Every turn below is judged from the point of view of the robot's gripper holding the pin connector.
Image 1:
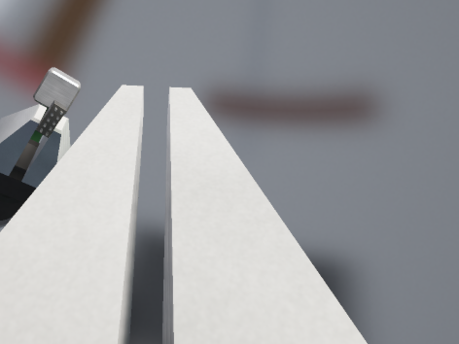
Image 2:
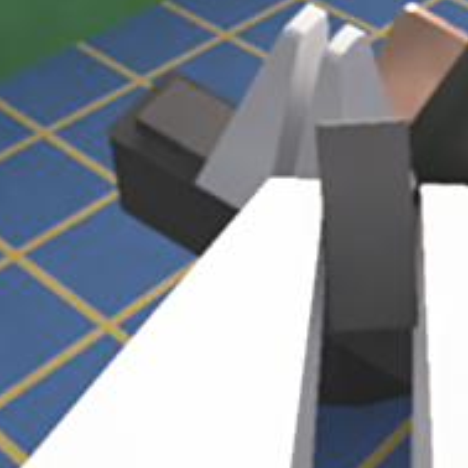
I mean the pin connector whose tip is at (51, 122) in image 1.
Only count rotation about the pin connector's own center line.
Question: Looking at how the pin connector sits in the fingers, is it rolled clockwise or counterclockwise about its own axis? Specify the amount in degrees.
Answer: Counterclockwise, 6.1°
